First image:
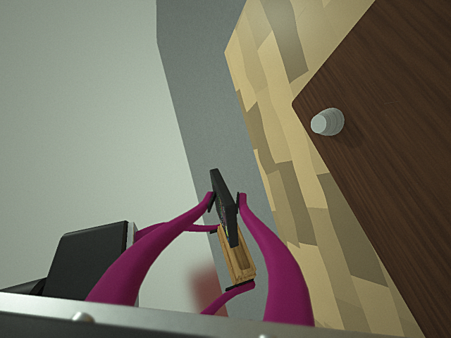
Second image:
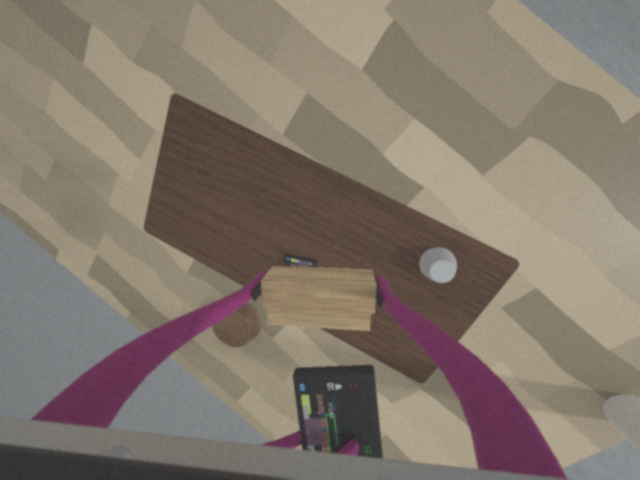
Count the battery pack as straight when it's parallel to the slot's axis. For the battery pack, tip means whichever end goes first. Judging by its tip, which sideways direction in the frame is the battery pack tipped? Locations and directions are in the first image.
Right
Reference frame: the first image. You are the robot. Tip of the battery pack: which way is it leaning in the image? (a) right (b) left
a
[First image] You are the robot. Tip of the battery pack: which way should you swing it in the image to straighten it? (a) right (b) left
b
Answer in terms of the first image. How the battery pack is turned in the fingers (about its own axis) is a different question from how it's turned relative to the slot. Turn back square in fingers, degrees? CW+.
+24°
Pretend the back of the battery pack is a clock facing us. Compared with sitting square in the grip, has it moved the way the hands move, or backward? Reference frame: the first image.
It has moved backward, 24°.
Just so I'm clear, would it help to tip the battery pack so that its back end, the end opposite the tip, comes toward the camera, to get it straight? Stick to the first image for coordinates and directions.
Yes
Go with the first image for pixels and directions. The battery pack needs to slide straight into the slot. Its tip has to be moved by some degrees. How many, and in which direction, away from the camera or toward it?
2 degrees, away from the camera.
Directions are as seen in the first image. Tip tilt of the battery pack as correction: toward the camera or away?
As correction, the tip should be tilted 2° away from the camera.
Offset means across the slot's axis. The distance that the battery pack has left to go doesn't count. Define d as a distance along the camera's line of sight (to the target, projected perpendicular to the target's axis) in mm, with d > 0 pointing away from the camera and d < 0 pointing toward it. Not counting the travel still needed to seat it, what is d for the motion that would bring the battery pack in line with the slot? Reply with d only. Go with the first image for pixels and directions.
-1
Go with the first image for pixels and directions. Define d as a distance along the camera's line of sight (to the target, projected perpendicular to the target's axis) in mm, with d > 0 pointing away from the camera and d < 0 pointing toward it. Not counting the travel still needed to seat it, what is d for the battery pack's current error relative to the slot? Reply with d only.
1
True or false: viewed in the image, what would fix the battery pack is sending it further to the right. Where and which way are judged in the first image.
True
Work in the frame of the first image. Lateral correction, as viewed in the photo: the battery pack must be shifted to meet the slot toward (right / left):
Right
